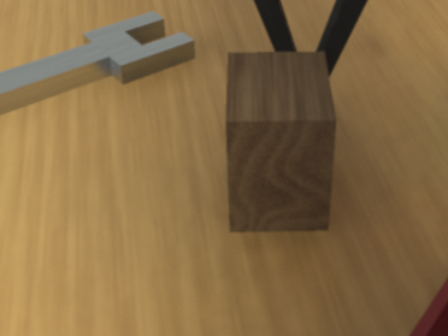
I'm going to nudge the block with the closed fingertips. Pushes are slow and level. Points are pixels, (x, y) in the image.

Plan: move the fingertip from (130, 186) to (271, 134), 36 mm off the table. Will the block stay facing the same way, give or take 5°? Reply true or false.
false
